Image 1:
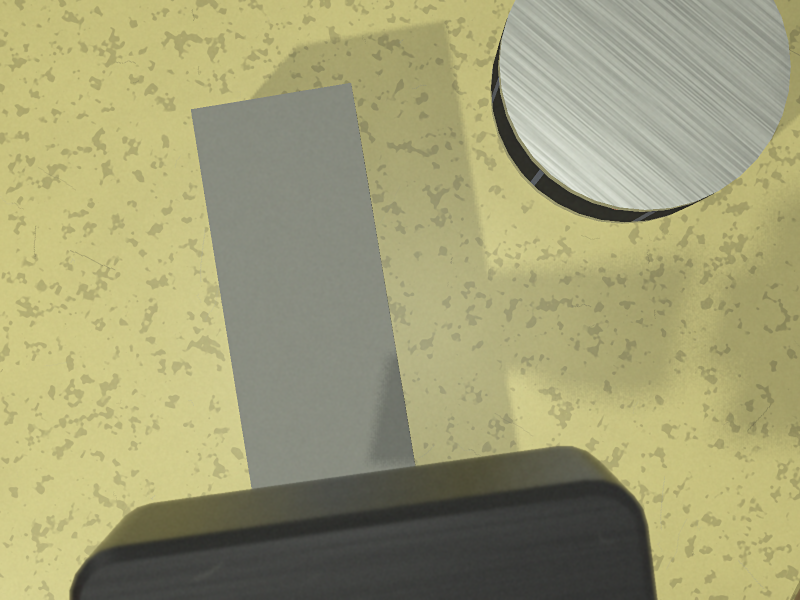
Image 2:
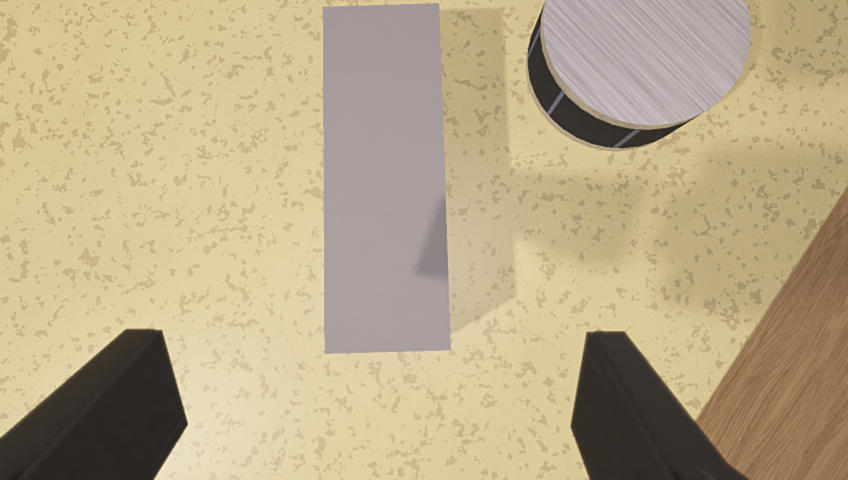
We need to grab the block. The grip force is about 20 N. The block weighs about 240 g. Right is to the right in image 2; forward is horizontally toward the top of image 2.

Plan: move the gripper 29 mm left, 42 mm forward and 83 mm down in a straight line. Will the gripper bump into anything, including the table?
Yes
